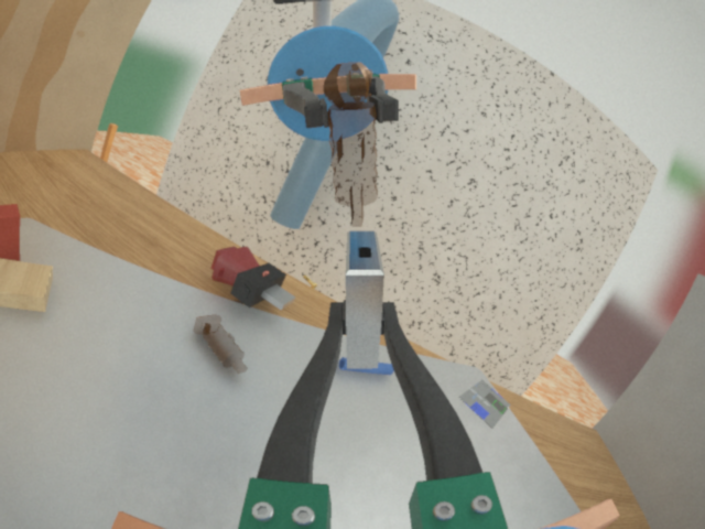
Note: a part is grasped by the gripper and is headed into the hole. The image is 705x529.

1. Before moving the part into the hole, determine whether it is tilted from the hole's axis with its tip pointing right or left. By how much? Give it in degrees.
Right, 3 deg
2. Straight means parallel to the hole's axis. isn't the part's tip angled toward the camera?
no
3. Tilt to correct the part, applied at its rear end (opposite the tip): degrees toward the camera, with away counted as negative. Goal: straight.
-10°
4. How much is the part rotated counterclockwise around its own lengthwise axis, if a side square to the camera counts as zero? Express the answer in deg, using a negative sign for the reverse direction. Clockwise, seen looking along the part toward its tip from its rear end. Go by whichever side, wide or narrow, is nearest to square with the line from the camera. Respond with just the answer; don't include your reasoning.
-8
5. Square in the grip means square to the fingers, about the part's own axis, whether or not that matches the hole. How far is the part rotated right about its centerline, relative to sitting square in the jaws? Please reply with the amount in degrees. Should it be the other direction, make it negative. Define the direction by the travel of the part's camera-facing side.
-16
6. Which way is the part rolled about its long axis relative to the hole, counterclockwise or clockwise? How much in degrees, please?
Clockwise, 8 deg
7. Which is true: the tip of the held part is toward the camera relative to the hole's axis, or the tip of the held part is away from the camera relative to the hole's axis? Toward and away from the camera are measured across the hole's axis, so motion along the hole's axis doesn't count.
Away
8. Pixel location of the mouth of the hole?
(364, 252)
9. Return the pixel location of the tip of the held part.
(358, 221)
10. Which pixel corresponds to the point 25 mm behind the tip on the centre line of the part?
(354, 157)
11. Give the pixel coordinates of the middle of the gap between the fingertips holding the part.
(353, 113)
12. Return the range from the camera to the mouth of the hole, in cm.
11.6 cm
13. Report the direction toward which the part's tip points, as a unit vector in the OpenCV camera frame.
[0.05, 0.78, 0.63]
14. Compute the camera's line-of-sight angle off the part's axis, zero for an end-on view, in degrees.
59 deg
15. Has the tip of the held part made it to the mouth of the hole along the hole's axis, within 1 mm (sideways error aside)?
No
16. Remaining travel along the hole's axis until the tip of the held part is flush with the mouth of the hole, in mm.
10.9 mm
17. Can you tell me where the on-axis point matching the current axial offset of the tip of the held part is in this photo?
(365, 225)
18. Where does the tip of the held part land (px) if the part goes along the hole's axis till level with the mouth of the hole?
(357, 248)
